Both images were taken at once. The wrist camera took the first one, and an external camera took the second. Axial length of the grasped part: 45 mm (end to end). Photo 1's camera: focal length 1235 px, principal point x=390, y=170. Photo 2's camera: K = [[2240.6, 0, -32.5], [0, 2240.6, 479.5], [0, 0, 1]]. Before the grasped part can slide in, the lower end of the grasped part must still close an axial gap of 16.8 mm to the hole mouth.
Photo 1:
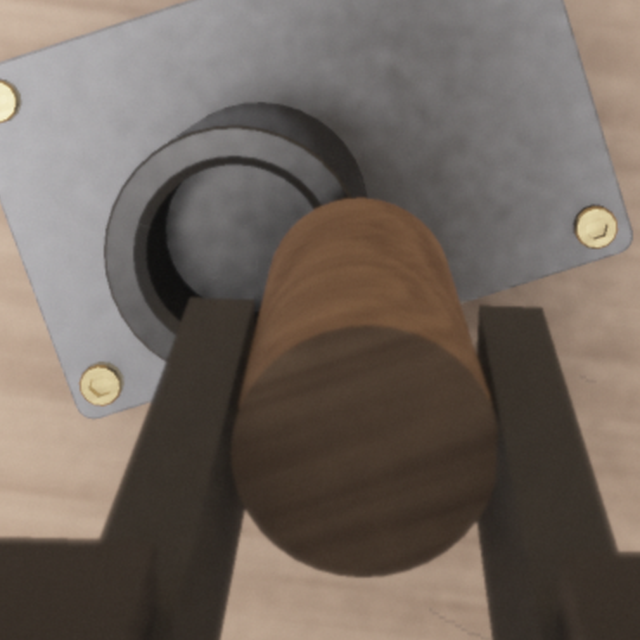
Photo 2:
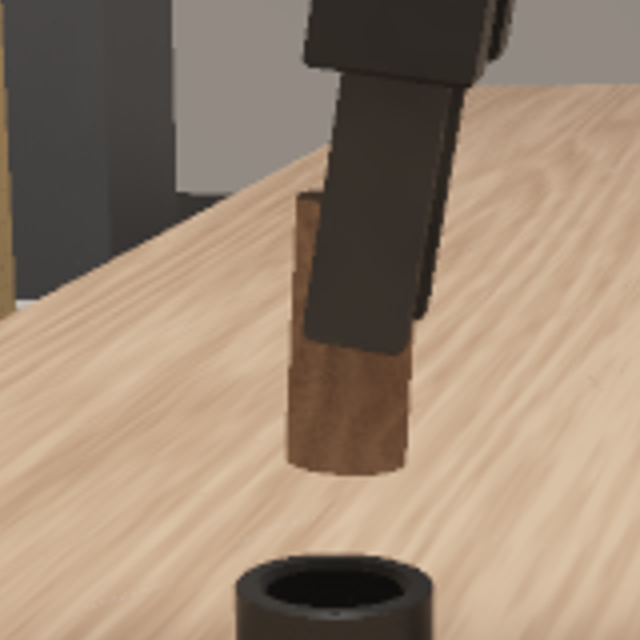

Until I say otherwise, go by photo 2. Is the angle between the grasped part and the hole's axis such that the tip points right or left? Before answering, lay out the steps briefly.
Tip at x=345, y=460
10 mm back along its center line: x=348, y=403
If it were straight, that would be at x=345, y=403
The difference has a component of 3.2 px right
At about 5.98 px/mm, that's 3.2 / 5.98 = 0.5 mm
Its back end leans asin(0.5 / 10) = 3° that way, so its tip points left
Answer: Left
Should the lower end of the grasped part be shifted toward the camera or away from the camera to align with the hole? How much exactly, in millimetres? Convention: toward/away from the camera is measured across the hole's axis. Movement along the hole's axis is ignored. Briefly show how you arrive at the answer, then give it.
Photo 2: tip at x=345, y=460, hole at x=333, y=582
Photo 1: tip at x=359, y=287, hole at x=234, y=256
Let g be the gap along the axis, d the offset away from photo 2's camera, and s the offset to the right in photo 2
s ≈ 2.1 mm
In photo 2 it looks 20.9 mm out along the axis: 0.95 g + 0.32 d = 20.9
In photo 1 it looks 13.8 mm across the axis (right is positive): 0.81 d + 0.59 s = 13.8
Solving: g = 16.8 mm, d = 15.5 mm
Answer: Toward, 15.5 mm
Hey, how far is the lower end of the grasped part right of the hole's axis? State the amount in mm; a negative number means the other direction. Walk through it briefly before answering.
Tip at x=345, y=460, hole at x=333, y=582
Gap along the axis ≈ 16.8 mm
Pushed straight in, it lands at x=346, y=553
Its miss has a component of 12.4 px right
Scale that way ≈ 5.97 px/mm
Offset = 12.4 / 5.97 = 2.1 mm
Answer: +2.1
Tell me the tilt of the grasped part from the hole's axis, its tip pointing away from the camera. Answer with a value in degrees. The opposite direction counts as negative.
-1
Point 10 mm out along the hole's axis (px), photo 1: x=225, y=274
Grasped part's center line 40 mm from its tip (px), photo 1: x=365, y=427
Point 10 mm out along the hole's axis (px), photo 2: x=333, y=525
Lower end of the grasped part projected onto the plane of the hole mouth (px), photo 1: x=361, y=256
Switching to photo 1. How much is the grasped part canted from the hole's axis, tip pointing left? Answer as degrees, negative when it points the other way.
+1
